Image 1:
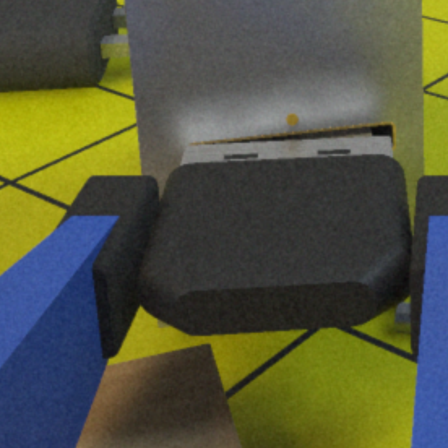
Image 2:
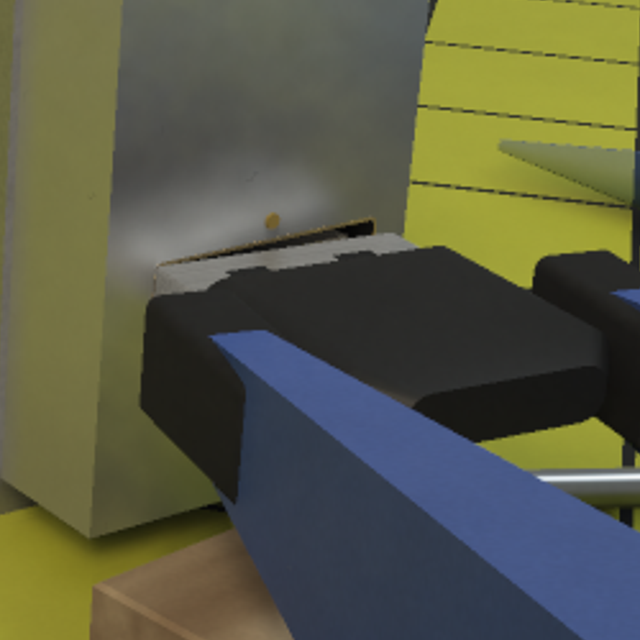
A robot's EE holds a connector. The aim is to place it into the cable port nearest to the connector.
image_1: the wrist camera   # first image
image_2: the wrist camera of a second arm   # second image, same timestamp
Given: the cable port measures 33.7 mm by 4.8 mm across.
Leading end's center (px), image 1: (289, 152)
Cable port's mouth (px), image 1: (293, 147)
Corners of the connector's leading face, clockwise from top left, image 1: (184, 144), (391, 135), (391, 159), (187, 169)
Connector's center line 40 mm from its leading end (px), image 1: (277, 286)
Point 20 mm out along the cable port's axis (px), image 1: (308, 205)
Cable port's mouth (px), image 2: (267, 261)
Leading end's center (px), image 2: (275, 265)
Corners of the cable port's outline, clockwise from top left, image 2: (157, 267), (374, 219), (370, 255), (155, 305)
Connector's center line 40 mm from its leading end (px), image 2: (476, 389)
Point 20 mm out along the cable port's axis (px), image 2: (380, 317)
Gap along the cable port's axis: 2.6 mm
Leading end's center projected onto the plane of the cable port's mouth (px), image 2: (262, 259)
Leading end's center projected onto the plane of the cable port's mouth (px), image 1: (287, 145)

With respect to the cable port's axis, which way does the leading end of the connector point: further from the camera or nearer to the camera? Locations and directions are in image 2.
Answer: Further

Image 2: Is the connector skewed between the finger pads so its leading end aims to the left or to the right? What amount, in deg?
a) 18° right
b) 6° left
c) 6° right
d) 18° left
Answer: b

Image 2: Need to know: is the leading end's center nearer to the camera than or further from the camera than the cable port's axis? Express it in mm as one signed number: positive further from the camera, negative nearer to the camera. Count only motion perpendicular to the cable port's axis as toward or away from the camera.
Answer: -1.0

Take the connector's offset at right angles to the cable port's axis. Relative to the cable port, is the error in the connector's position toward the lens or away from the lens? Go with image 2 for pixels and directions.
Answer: Toward the lens

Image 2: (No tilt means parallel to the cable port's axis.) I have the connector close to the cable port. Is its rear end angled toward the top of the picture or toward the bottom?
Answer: Bottom

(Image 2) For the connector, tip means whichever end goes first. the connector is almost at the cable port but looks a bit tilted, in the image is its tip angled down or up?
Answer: its tip is angled up.
